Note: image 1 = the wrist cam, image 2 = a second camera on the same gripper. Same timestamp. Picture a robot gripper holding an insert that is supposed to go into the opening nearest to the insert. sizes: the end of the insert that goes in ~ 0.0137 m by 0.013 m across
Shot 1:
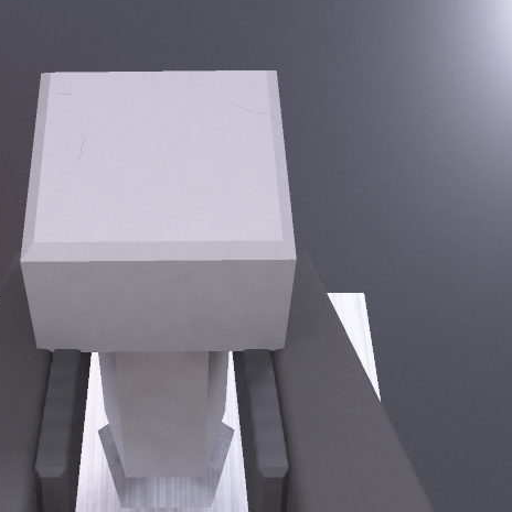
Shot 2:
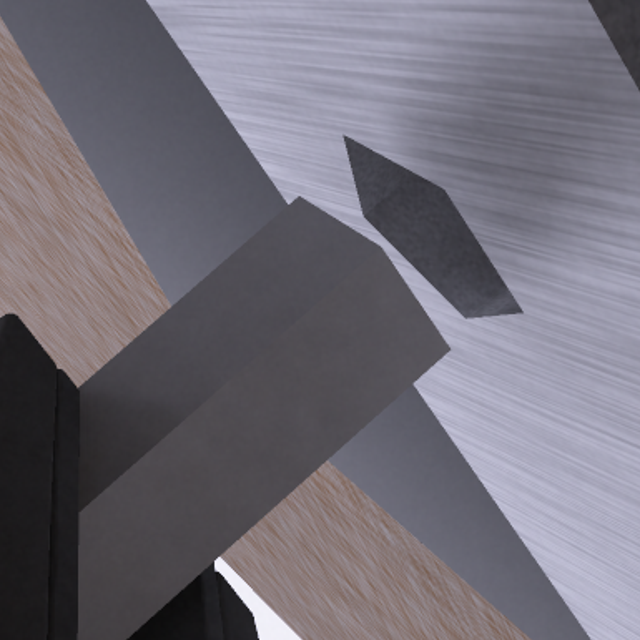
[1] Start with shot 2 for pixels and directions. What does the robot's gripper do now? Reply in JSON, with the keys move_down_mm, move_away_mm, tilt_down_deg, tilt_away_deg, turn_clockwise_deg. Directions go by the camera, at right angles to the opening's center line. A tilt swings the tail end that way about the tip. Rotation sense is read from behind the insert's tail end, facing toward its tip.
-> {"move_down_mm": 0.1, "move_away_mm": -0.4, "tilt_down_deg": 0, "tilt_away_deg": 0, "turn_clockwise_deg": 0}
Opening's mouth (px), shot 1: (166,450)
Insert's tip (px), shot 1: (165,428)
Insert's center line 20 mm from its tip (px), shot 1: (162,330)
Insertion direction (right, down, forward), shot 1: [0.01, 0.65, 0.76]
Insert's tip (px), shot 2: (370,281)
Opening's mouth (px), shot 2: (426,235)
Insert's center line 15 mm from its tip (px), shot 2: (196,435)
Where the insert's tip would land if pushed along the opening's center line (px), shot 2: (423,235)
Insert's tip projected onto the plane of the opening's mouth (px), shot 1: (165,447)

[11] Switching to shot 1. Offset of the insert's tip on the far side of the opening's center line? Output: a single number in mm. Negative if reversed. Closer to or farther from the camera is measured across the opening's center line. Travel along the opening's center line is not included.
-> 0.4
